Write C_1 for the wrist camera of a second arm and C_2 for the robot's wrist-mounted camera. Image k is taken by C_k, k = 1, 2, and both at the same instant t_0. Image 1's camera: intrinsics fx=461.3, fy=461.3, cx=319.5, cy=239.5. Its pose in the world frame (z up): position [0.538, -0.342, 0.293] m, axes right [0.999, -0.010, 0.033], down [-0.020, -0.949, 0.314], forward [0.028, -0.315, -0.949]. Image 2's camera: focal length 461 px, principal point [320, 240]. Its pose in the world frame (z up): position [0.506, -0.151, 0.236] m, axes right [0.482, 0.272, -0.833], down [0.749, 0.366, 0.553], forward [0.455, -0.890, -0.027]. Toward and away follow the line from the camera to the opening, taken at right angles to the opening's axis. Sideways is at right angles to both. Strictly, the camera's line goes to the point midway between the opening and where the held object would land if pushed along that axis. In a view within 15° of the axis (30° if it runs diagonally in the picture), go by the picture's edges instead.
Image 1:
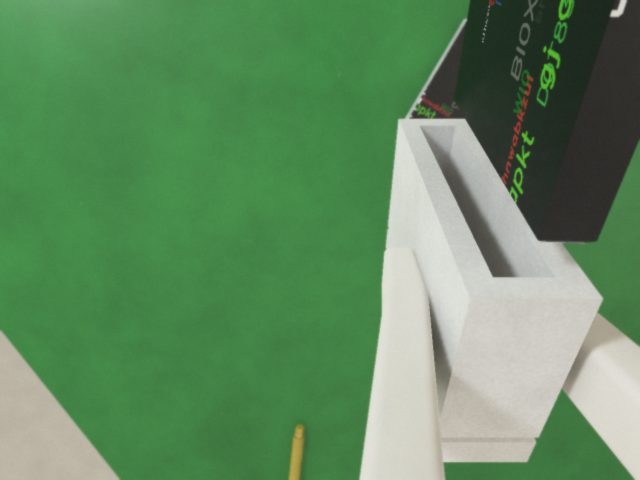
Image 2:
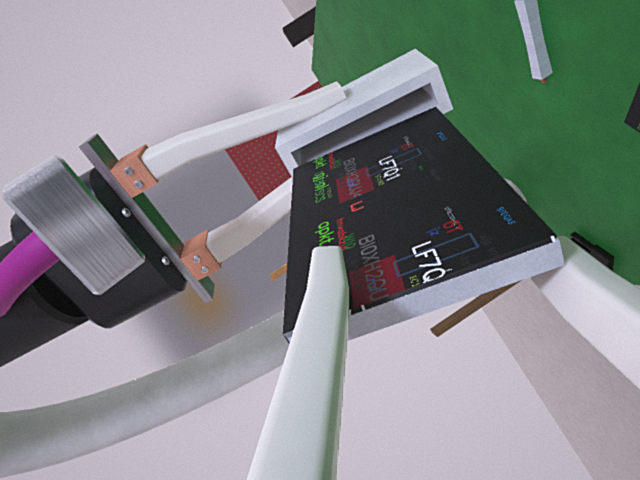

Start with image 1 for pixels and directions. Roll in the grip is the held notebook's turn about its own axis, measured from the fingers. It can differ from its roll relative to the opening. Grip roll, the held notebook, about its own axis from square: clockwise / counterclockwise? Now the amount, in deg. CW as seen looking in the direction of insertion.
counterclockwise, 23 degrees
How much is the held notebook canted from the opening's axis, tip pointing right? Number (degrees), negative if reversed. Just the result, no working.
0
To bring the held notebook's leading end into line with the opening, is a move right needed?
no
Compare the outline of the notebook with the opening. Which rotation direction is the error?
Clockwise
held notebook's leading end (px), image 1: [503, 155]
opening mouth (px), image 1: [469, 181]
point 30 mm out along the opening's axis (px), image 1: [495, 51]
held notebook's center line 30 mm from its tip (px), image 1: [539, 11]
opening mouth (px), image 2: [362, 128]
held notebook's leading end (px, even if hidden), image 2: [365, 146]
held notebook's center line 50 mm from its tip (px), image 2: [380, 189]
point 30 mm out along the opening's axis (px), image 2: [370, 149]
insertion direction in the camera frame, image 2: [-0.03, -0.51, 0.86]
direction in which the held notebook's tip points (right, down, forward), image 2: [-0.03, -0.51, 0.86]
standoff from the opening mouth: 7.7 mm
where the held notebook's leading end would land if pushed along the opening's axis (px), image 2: [364, 141]
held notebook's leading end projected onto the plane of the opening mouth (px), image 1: [496, 184]
